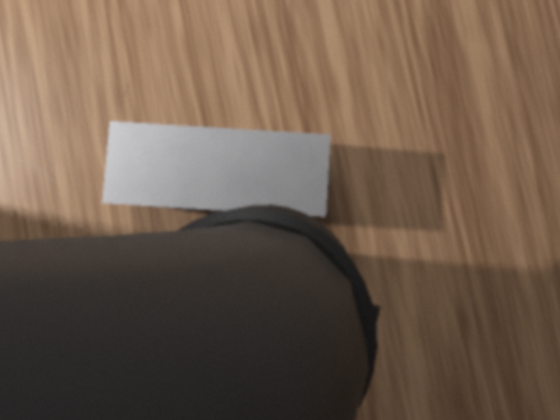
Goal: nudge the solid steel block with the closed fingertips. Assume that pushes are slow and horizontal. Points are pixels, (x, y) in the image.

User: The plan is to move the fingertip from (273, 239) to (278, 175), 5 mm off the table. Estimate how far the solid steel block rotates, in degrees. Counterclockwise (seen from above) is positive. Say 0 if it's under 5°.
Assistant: 29

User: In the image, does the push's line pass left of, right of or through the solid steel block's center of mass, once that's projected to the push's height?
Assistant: Right of it

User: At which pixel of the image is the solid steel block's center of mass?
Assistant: (224, 170)

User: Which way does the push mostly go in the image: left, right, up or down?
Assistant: up
